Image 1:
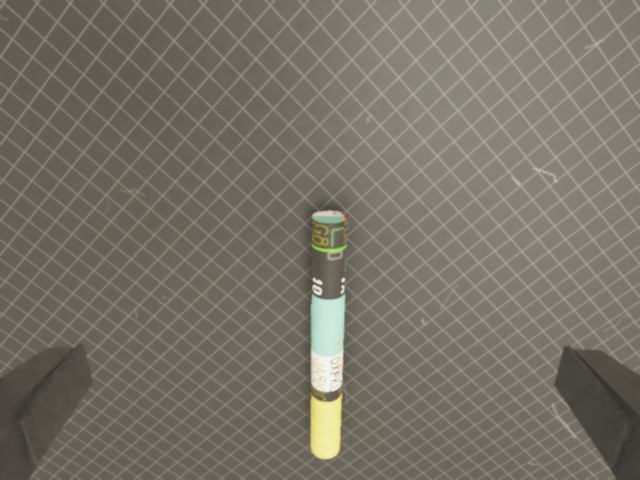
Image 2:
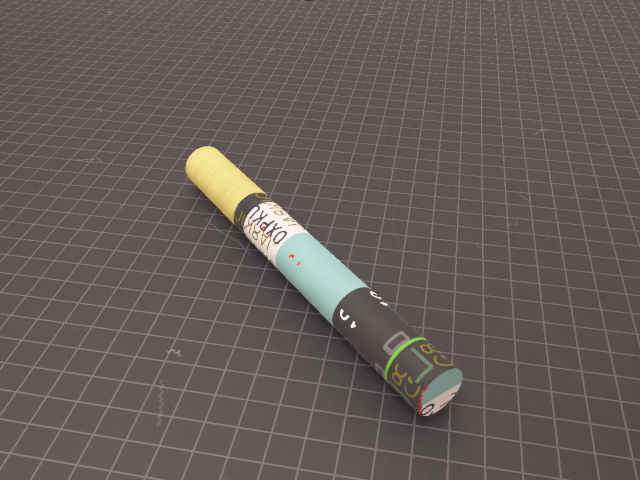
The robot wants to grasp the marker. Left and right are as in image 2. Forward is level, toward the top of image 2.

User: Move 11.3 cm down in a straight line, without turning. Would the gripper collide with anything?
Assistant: No.
